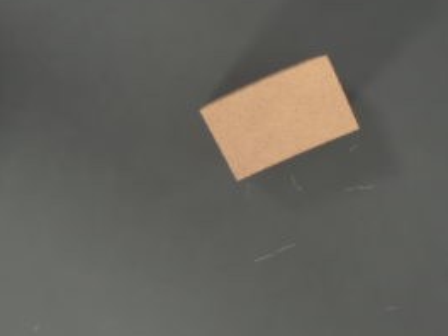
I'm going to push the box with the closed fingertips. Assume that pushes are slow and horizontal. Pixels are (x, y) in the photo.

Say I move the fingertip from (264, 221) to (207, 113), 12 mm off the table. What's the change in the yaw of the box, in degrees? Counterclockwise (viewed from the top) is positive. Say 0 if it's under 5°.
-47
